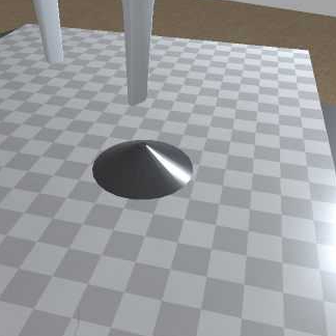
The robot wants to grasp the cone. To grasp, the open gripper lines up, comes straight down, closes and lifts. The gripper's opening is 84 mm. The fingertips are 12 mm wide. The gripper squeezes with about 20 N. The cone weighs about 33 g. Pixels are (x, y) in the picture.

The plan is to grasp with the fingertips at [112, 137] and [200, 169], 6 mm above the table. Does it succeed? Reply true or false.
false
